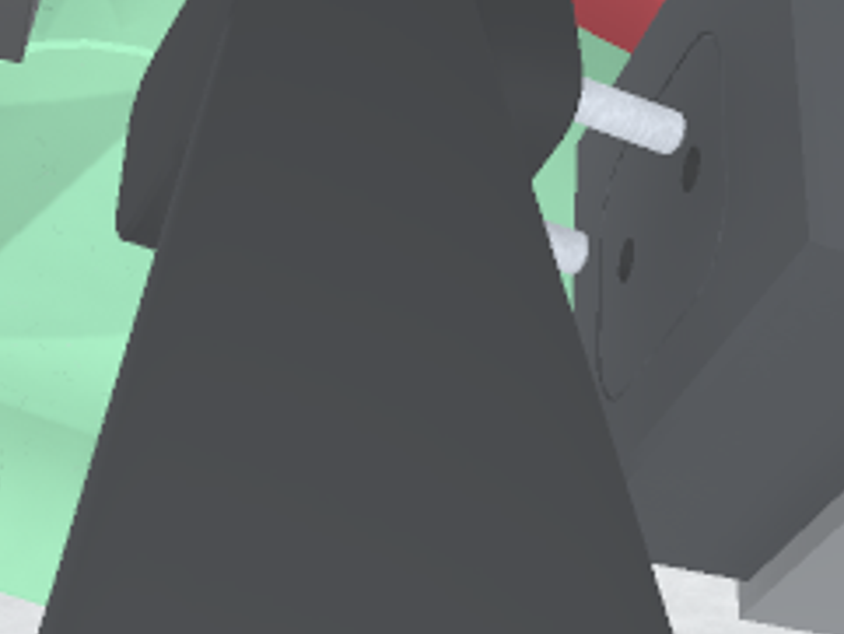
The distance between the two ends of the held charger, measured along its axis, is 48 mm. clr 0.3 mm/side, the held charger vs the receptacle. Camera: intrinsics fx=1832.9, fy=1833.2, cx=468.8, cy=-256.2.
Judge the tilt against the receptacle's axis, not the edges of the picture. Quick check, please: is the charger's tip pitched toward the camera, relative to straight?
No
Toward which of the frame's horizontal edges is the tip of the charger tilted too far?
Toward the bottom edge
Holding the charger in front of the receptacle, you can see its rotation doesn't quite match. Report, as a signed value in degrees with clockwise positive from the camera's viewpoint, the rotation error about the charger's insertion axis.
-13 degrees
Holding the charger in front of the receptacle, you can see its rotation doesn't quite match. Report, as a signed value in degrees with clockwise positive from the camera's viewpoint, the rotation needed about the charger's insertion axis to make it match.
+13 degrees
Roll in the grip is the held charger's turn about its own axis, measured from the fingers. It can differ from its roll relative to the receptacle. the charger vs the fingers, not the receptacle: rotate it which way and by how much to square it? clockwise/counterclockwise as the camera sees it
counterclockwise, 4°
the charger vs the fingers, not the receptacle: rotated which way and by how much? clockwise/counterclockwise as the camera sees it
clockwise, 4°
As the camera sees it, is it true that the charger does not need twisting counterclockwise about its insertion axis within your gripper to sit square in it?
No
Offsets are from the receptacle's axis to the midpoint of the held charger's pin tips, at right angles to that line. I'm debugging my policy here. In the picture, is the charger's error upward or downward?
Upward
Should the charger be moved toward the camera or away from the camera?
away from the camera
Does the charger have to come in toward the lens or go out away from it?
out
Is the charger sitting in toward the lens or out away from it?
in
